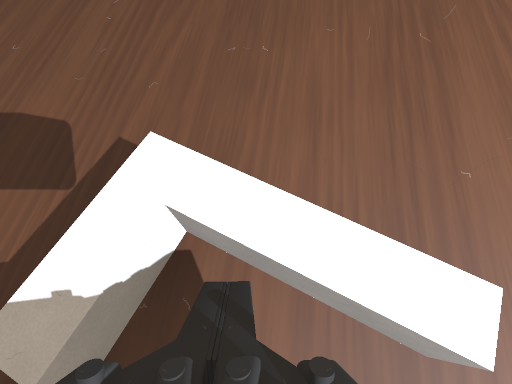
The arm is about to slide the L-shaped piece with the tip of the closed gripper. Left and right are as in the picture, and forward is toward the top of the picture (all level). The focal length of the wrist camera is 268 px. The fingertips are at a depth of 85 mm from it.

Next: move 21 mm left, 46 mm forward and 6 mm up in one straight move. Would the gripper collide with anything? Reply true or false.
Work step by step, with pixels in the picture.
Path of the gripper's tip: (228, 306) to (174, 171)
Height above the table: 23 mm to 29 mm
After 15 mm, a finger hits the L-shaped piece at (230, 237).
Answer: true
